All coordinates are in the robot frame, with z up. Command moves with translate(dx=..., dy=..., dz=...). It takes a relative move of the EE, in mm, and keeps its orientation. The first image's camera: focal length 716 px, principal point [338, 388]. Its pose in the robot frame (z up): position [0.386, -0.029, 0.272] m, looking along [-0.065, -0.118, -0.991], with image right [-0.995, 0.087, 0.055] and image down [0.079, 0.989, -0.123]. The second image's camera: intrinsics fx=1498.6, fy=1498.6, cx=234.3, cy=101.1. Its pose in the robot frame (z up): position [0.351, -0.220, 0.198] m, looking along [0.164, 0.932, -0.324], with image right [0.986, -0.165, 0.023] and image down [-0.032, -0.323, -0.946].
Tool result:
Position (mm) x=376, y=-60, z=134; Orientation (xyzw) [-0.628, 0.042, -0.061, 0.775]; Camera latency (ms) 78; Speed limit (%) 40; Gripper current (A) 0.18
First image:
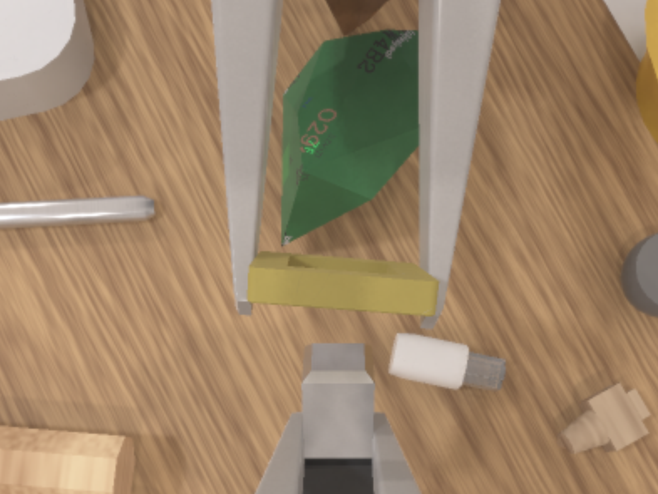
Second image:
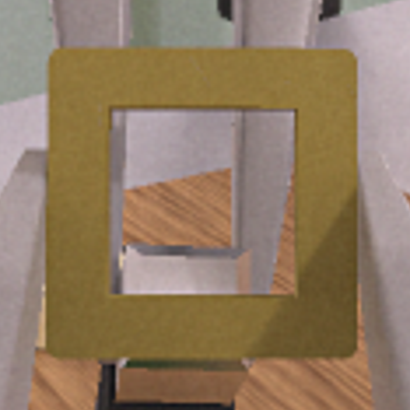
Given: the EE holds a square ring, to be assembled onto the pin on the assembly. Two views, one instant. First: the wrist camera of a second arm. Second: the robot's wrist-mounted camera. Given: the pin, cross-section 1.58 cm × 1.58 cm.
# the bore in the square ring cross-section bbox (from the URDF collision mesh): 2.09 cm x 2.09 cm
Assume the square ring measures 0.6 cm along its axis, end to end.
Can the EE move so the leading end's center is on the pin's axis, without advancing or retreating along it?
translate(dx=-1, dy=-5, dz=-5)
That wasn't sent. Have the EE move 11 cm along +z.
translate(dx=0, dy=0, dz=110)
